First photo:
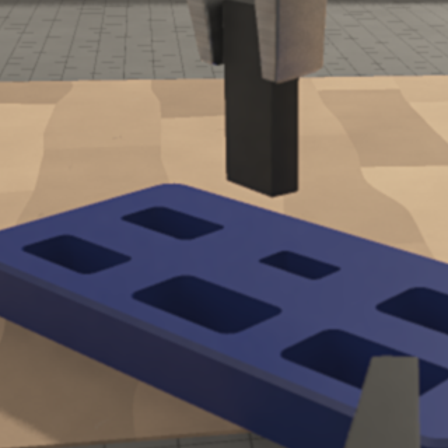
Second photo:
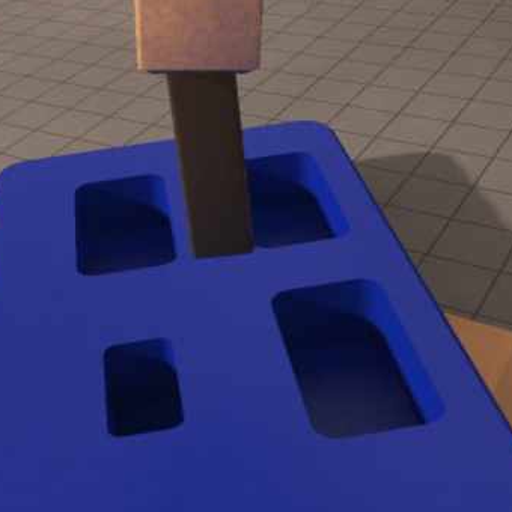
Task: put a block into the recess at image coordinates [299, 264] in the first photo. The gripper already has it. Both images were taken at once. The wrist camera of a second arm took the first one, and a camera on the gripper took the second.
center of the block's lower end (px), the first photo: (261, 186)
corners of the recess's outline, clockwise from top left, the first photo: (254, 260), (284, 249), (344, 268), (314, 281)
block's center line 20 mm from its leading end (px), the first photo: (261, 89)
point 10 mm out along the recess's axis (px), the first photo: (298, 222)
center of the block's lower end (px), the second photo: (222, 223)
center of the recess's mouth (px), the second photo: (141, 384)
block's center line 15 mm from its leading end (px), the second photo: (208, 112)
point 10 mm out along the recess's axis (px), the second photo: (131, 322)
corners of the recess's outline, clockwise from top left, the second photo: (102, 346), (171, 335), (186, 426), (107, 439)
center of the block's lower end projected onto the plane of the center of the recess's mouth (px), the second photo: (236, 360)
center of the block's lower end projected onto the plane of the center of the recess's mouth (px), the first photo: (264, 283)

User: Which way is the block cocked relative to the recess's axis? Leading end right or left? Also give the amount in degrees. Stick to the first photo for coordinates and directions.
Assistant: left, 1°

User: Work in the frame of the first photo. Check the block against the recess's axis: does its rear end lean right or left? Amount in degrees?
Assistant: right, 1°

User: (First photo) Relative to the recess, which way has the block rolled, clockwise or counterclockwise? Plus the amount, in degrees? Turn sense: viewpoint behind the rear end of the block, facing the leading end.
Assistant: clockwise, 7°

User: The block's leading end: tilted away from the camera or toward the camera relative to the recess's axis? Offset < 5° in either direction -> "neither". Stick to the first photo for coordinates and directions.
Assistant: neither

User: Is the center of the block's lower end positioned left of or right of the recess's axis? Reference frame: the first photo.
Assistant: left

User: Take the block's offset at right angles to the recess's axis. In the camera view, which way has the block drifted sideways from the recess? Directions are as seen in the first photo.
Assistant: To the left

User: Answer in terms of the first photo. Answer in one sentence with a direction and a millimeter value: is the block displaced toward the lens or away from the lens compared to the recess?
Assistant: It is displaced 10.4 mm toward the lens.

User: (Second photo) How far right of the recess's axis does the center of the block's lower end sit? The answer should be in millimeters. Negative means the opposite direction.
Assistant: +12.7

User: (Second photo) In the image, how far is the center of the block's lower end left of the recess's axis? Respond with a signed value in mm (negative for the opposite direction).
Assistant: -12.7
